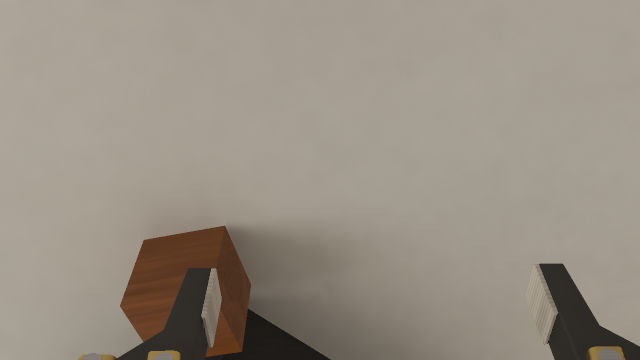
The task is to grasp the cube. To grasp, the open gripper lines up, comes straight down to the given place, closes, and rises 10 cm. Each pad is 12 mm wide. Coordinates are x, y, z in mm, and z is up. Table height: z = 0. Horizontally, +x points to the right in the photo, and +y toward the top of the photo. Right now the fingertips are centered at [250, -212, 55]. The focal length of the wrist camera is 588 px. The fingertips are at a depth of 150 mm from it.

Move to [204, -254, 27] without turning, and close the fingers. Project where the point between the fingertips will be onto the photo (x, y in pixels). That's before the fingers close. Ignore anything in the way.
[223, 306]

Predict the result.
It's held firmly, and lifts cleanly.
